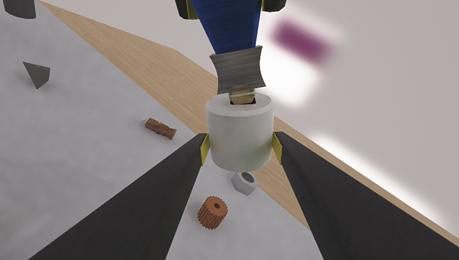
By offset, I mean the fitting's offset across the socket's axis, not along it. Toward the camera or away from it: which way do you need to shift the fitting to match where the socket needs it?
Away

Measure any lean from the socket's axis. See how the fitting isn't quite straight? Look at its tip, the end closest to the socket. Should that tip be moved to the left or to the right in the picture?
Left

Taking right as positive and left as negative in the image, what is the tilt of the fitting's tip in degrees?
7°
